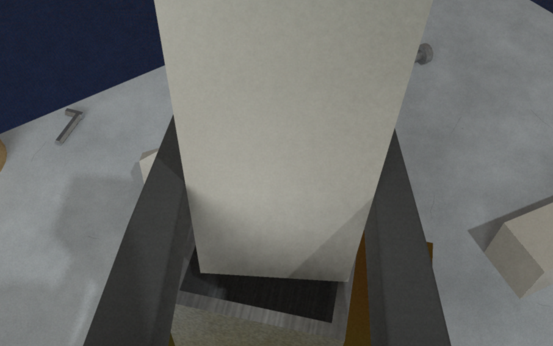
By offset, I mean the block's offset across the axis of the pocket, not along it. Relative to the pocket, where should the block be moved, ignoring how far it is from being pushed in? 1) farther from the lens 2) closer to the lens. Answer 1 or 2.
2

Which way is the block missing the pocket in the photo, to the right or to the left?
It's missing it to the right.

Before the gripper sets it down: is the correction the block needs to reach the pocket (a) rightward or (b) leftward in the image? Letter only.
b

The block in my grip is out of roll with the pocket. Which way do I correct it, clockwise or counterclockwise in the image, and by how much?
Clockwise, by 9°.
